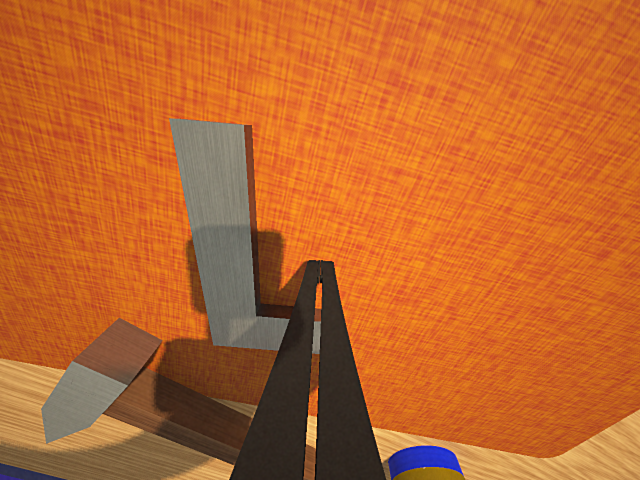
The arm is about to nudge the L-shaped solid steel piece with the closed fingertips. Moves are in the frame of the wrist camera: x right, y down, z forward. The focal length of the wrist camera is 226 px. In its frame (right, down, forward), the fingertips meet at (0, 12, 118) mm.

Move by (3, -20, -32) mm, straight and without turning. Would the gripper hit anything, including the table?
No.
